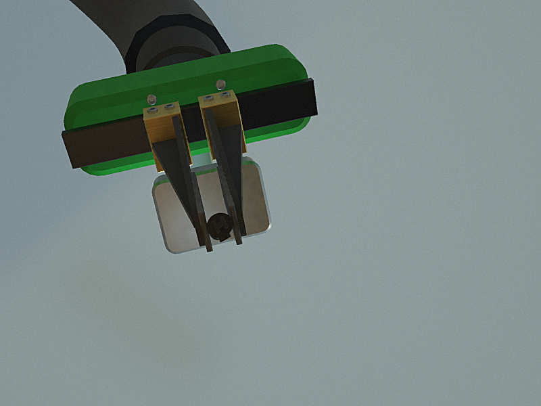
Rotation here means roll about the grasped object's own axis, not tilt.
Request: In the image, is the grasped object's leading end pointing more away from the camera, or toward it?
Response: toward
